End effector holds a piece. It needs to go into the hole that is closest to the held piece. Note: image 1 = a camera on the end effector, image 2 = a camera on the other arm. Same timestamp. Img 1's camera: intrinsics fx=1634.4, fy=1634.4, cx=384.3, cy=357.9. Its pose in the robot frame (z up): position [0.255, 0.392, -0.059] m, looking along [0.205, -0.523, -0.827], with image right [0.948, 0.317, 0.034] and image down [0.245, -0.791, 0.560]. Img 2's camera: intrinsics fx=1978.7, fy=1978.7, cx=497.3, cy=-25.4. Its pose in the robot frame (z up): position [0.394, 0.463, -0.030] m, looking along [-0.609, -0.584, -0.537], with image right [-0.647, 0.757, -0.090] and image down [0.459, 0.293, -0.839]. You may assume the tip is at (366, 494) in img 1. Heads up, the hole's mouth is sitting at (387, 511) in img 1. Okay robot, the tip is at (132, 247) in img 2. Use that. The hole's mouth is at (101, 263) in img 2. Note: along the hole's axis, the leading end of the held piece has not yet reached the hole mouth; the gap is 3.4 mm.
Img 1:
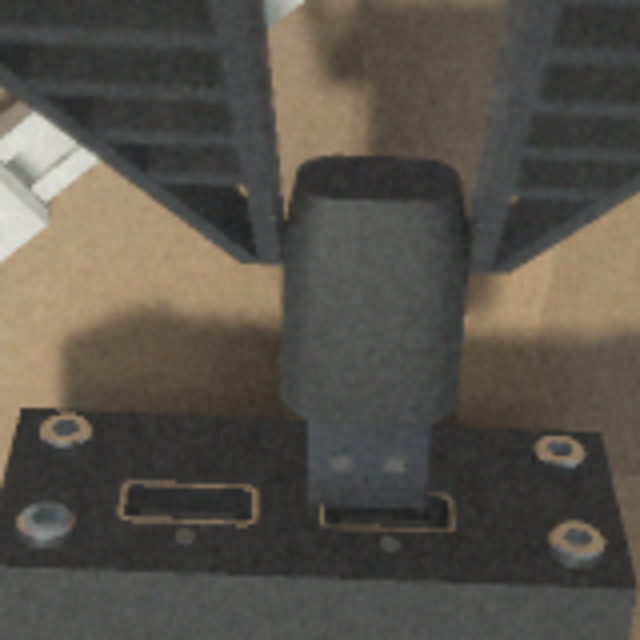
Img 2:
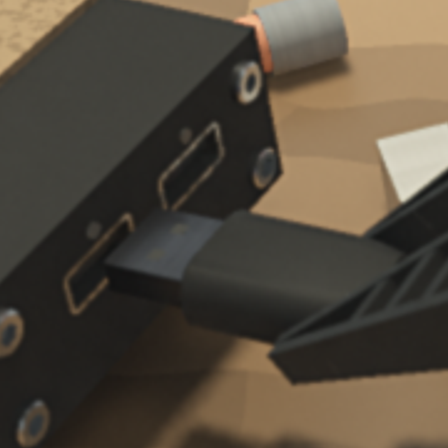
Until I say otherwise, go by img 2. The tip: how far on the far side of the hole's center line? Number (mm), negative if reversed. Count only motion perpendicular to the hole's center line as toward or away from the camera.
0.4
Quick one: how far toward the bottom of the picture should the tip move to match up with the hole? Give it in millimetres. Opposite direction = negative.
2.9
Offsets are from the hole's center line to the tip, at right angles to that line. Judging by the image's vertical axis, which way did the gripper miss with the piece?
Up
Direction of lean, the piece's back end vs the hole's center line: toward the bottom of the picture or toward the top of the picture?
Up
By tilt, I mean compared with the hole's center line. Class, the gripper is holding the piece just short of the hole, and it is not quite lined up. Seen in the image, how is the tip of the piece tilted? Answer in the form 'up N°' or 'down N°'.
down 2°
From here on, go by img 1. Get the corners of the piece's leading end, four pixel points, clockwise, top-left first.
(307, 477), (426, 482), (426, 511), (304, 506)
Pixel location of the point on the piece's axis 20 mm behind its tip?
(372, 327)
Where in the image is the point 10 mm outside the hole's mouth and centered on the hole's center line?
(395, 432)
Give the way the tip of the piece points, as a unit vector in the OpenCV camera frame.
[-0.04, 0.82, 0.57]
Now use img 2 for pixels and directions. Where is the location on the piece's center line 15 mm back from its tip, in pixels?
(236, 271)
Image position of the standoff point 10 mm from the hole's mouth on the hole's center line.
(167, 282)
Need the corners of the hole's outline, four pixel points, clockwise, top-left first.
(127, 216), (134, 247), (74, 311), (66, 279)
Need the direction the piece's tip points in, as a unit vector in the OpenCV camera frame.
[-0.91, -0.14, 0.40]
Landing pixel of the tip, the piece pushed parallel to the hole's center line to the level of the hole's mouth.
(110, 241)
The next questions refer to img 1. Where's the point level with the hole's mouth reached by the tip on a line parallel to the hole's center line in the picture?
(363, 520)
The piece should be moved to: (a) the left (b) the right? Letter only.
b
